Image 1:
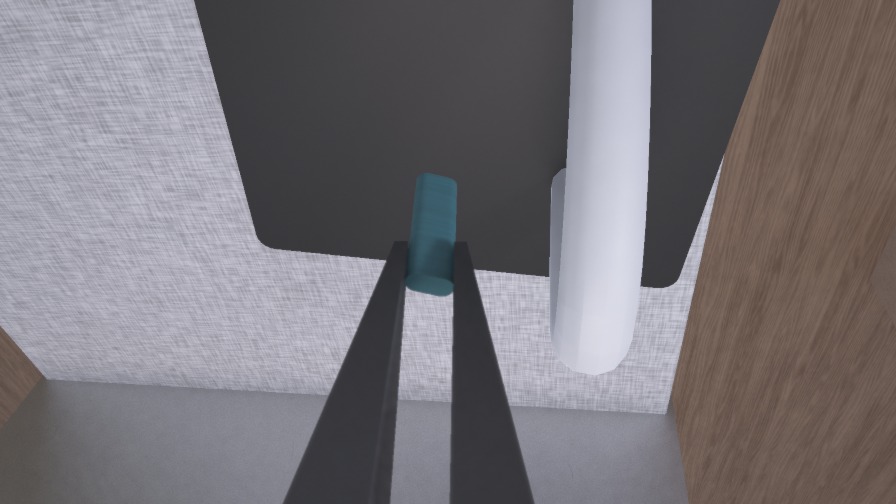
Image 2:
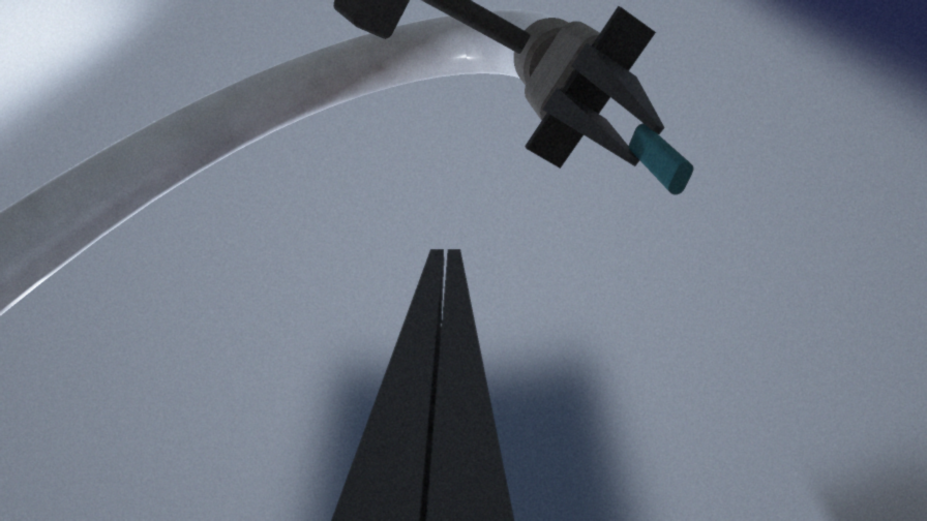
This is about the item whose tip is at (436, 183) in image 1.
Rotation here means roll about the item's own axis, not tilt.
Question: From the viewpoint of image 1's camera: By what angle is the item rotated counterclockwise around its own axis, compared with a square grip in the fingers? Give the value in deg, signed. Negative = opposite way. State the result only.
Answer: -15

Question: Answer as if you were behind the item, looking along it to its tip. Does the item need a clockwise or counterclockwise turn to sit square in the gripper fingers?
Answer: counterclockwise

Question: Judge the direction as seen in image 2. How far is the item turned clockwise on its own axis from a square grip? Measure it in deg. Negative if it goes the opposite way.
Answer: -15
